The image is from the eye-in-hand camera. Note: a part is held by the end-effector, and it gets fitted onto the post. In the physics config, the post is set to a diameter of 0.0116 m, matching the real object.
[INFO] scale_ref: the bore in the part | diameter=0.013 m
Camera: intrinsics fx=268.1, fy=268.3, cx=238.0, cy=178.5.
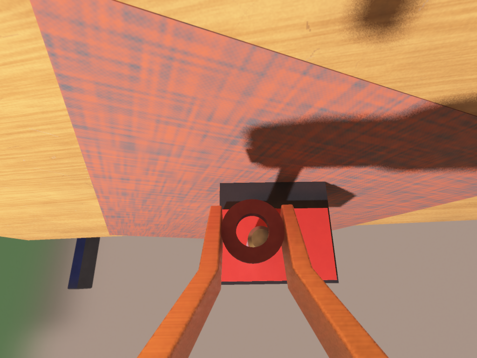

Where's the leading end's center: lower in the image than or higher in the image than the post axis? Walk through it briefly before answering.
Leading end at [252, 231], post at [261, 238]
Gap along the axis ≈ 7.4 mm
Pushed straight on, it lands at [251, 234]
Its miss has a component of 4.1 px up in the image
Scale that way ≈ 2.38 px/mm
Offset = 4.1 / 2.38 = 1.7 mm
So: higher

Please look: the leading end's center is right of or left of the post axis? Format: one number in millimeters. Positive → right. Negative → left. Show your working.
Leading end at [252, 231], post at [261, 238]
Gap along the axis ≈ 7.4 mm
Pushed straight on, it lands at [251, 234]
Its miss has a component of 10.0 px left
Scale that way ≈ 2.35 px/mm
Offset = 10.0 / 2.35 = 4.3 mm
So: -4.3

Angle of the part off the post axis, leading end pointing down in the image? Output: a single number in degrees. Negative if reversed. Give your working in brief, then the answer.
Leading end at [252, 231]
10 mm back along its center line: [253, 227]
If it were straight, that would be at [253, 227]
The difference has a component of 0.0 px down in the image
At about 2.74 px/mm, that's 0.0 / 2.74 = 0.0 mm
Its tail end leans asin(0.0 / 10) = 0° that way
So: 0
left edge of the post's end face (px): [251, 238]
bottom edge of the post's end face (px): [261, 249]
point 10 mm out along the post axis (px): [263, 235]
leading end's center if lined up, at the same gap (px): [263, 236]
